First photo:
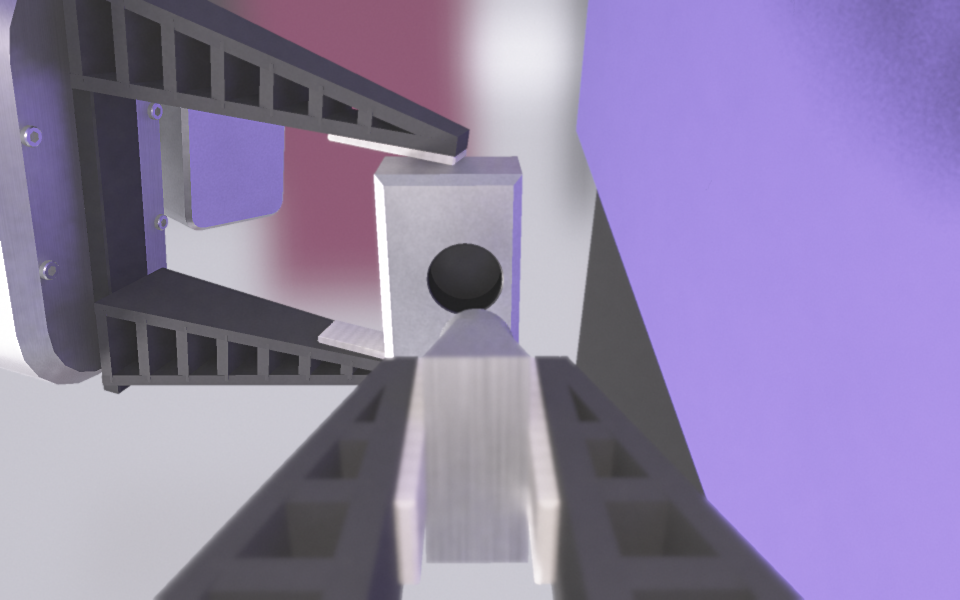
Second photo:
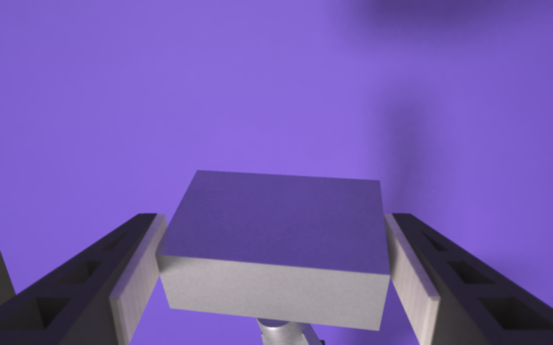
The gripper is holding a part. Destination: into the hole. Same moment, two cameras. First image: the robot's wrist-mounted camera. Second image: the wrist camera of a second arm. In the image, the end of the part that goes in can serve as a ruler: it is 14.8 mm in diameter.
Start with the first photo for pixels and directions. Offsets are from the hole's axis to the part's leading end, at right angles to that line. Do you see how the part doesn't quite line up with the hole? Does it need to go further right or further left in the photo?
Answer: It needs to go further left.

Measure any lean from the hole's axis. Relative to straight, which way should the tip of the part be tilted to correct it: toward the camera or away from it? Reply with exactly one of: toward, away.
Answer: toward

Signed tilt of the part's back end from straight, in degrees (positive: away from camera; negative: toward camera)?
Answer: -12°

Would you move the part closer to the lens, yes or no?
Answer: Yes
